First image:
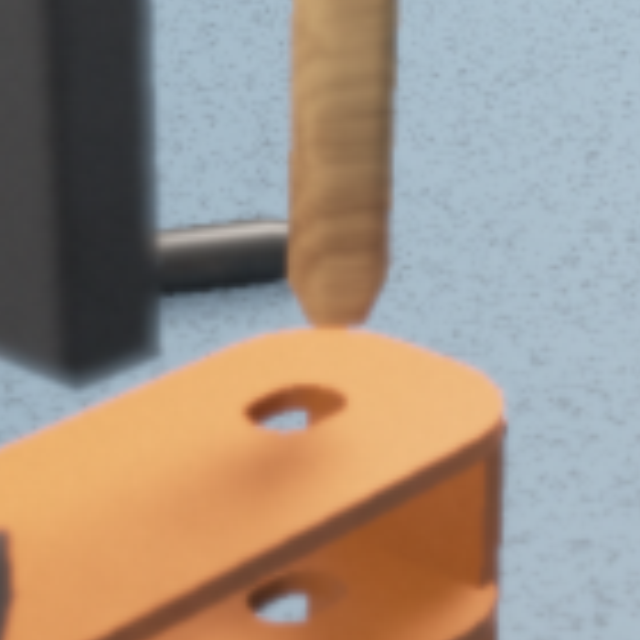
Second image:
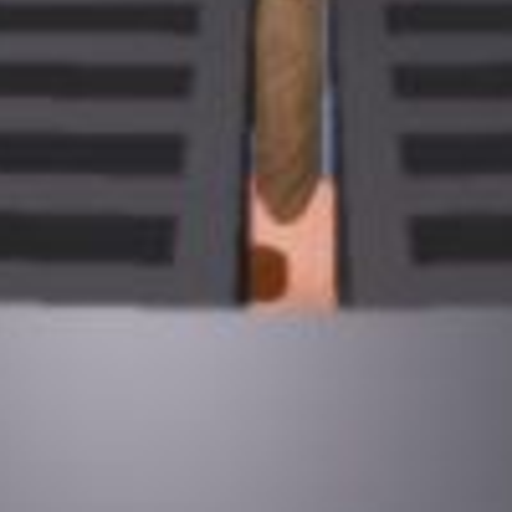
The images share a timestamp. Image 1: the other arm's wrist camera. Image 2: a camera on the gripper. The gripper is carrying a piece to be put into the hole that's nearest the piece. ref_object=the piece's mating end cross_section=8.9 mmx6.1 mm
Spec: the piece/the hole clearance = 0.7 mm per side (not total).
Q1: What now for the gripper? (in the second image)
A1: Turn the piece 30° counterclockwise, as seen from its top. Move the piece 0.0036 m left and 0.0013 m toward the camera. Then guide it straight in.
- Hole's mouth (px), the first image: [295, 407]
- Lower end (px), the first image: [337, 320]
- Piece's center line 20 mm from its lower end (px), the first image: [343, 95]
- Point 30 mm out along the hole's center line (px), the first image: [294, 78]
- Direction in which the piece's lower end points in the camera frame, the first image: [-0.04, 0.86, 0.50]
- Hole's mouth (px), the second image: [258, 273]
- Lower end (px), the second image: [288, 210]
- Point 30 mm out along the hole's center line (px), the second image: [254, 73]
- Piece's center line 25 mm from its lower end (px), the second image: [290, 33]
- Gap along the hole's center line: 0.0090 m
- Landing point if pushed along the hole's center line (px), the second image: [288, 265]
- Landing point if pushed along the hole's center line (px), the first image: [336, 413]

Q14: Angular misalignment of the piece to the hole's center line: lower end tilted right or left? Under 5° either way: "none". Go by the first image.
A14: none

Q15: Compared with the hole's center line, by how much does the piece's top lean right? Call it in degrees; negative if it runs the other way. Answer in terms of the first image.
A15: 1
